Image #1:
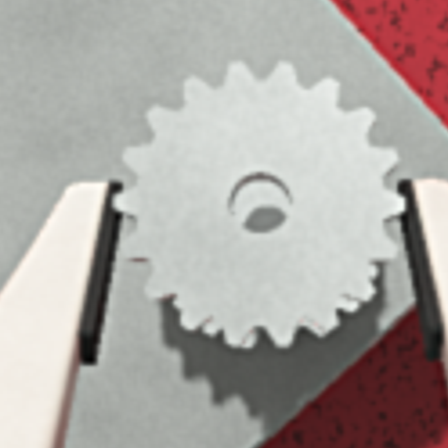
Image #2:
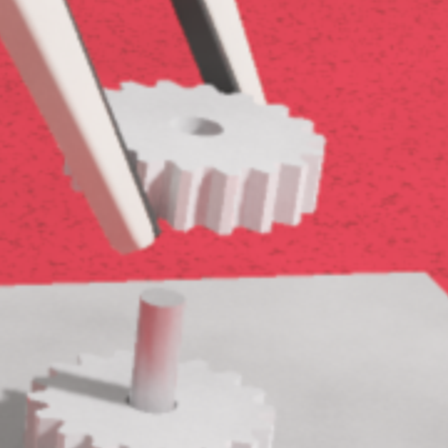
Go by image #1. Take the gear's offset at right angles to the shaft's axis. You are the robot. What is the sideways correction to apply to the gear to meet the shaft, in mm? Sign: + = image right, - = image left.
+0.9 mm
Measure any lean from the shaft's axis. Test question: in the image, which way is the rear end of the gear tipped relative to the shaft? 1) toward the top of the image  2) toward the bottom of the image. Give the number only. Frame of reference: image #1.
1
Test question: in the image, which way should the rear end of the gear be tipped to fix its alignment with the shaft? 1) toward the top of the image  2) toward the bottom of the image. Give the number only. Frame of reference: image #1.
2
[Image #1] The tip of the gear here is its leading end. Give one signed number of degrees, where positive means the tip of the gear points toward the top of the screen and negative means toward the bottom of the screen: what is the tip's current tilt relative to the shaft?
-2
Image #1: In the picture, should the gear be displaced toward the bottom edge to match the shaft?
Yes
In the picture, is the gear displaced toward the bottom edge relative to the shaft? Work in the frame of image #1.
No
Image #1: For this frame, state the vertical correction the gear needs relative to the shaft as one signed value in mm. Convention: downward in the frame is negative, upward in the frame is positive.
-1.8 mm
